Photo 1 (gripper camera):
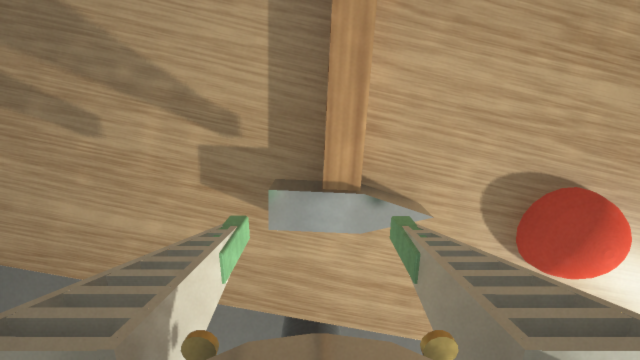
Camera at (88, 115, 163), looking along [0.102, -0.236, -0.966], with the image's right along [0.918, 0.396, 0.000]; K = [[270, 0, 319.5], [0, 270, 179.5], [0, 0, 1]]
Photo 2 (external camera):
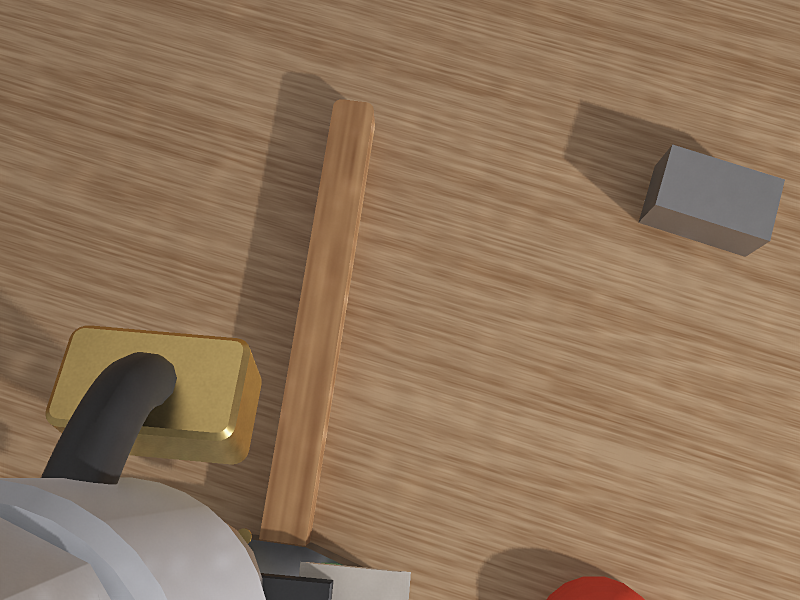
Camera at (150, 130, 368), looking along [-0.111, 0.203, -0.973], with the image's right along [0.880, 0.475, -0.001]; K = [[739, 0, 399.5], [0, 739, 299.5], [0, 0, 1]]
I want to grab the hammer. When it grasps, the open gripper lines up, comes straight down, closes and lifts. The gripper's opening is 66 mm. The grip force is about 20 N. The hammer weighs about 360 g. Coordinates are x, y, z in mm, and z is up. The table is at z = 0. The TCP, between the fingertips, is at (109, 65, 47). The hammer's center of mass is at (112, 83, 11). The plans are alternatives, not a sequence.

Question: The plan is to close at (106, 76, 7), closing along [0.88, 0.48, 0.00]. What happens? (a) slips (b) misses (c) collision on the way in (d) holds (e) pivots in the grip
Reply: d

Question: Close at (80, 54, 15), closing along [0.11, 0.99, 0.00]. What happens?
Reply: It slips out as the fingers close.

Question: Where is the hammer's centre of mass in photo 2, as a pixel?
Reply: (280, 529)

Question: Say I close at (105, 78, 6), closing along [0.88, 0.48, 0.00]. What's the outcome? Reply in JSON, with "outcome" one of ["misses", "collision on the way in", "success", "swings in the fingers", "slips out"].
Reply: {"outcome": "success"}

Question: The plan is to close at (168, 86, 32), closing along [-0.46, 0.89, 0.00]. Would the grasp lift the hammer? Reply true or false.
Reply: false

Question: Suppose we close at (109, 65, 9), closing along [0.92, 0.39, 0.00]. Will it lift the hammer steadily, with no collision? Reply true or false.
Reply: false
